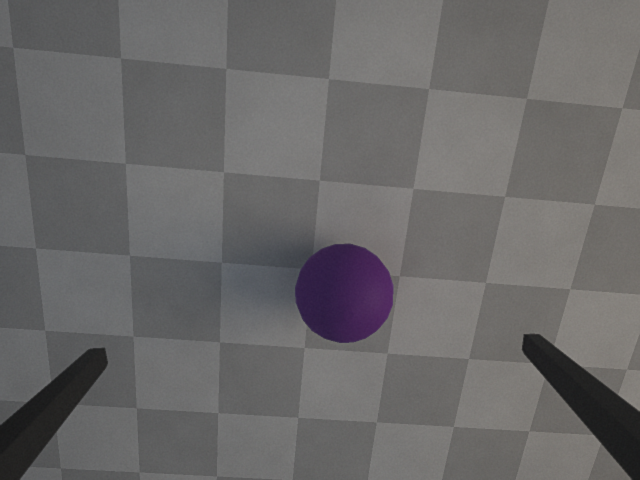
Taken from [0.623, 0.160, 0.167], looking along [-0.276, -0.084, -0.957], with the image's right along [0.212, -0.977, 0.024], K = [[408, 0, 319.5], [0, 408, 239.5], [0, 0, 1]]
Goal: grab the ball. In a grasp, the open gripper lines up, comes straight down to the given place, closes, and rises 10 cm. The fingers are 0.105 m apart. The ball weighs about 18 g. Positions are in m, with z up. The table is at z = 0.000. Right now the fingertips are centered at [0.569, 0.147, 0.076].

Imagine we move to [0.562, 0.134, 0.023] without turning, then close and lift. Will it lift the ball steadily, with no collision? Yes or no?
Yes

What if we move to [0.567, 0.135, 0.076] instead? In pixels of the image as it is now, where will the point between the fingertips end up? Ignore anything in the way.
[360, 361]

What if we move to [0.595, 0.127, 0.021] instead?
[382, 216]

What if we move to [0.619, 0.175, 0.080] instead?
[236, 121]

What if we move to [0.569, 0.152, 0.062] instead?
[298, 317]
